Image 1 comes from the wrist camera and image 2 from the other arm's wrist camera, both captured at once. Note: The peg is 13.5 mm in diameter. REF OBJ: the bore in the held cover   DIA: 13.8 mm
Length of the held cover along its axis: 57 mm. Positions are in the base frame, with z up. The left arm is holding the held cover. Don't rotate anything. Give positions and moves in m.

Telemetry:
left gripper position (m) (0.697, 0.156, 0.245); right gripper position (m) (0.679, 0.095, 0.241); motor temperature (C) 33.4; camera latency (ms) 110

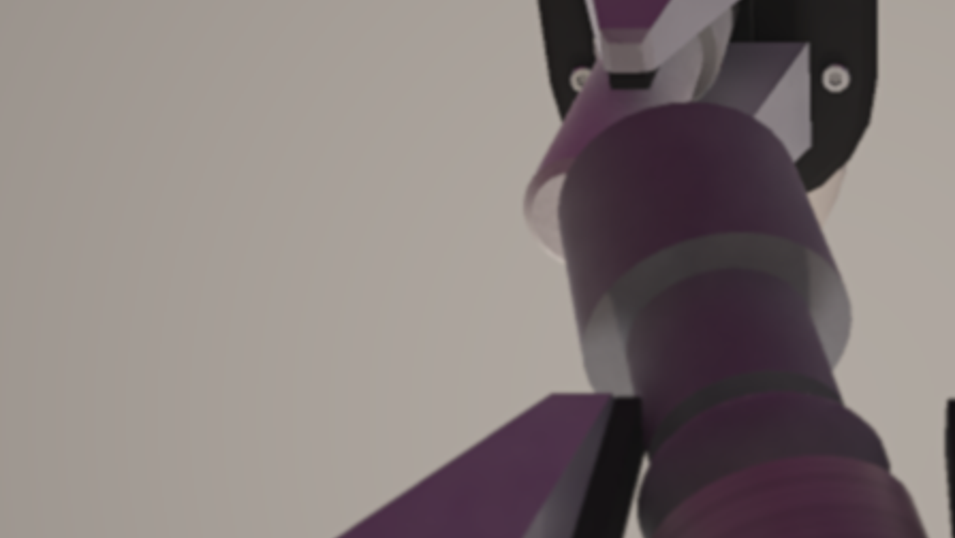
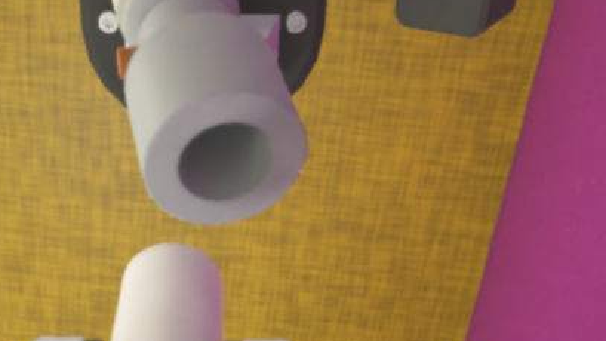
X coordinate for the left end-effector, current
0.697 m
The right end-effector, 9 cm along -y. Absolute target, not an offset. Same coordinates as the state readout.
(0.679, 0.005, 0.241)
